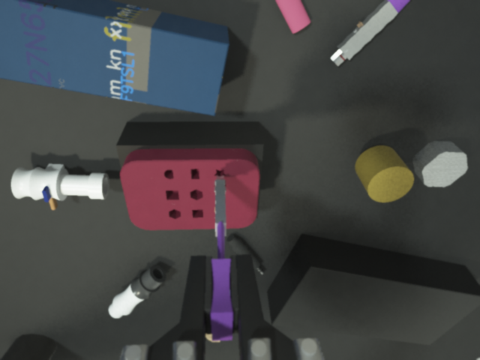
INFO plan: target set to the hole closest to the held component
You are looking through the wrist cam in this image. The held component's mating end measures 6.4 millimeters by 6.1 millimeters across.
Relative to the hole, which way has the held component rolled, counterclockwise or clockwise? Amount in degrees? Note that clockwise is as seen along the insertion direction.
0°
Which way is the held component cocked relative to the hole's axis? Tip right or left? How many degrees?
0°
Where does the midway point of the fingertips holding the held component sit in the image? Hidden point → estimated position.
[221, 267]
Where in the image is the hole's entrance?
[220, 173]
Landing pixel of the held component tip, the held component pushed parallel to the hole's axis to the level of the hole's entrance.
[220, 173]
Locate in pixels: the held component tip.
[220, 179]
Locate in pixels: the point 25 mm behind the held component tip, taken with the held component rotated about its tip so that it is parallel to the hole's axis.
[220, 210]
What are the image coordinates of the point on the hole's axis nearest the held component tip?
[220, 179]
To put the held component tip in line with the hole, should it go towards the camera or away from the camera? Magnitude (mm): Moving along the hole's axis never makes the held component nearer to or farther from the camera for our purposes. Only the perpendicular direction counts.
0.0 mm
